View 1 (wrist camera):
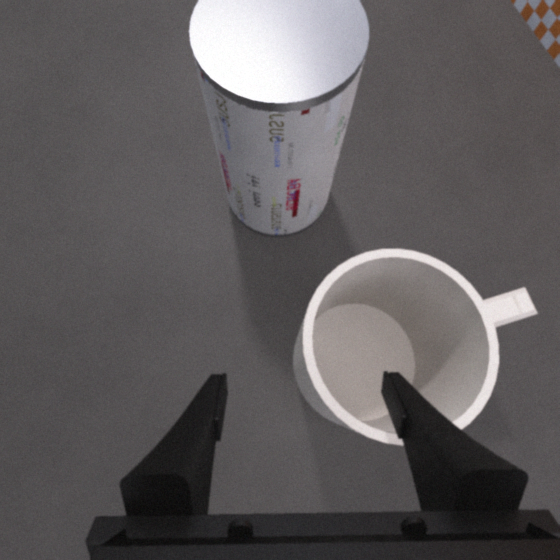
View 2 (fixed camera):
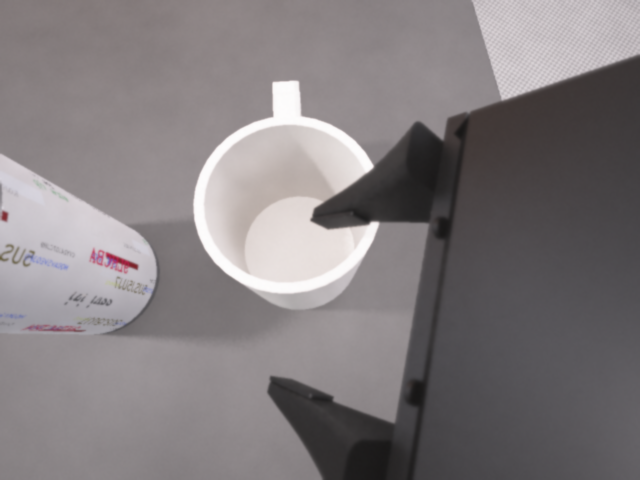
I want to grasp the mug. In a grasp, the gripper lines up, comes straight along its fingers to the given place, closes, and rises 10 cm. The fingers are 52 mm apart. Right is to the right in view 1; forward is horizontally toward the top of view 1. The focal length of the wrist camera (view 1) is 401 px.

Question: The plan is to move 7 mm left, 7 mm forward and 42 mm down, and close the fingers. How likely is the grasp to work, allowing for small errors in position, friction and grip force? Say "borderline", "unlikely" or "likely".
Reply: unlikely
